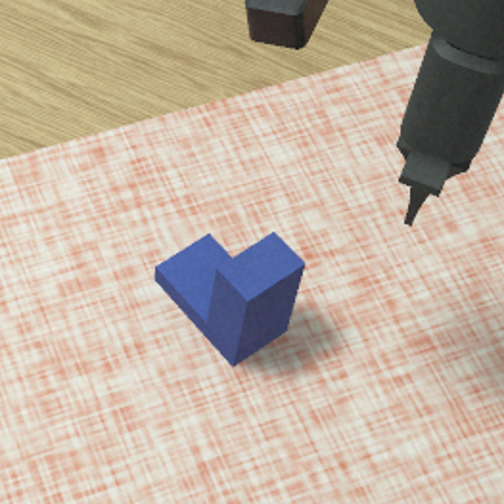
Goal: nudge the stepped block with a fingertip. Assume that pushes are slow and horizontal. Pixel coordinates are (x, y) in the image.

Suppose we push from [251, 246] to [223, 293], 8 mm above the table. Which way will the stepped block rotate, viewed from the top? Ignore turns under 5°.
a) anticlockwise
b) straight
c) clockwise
a
